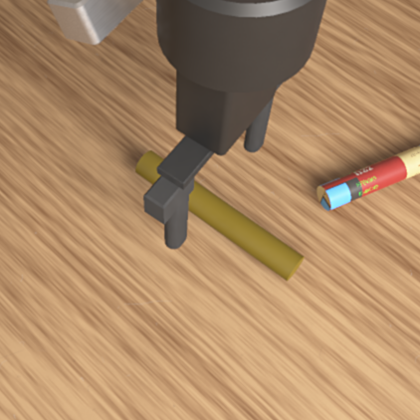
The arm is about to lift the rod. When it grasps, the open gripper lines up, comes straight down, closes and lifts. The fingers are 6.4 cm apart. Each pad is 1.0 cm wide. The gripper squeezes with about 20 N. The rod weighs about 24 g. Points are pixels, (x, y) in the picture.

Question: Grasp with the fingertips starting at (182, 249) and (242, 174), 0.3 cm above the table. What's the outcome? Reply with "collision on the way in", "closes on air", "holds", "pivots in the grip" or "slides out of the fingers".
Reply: holds
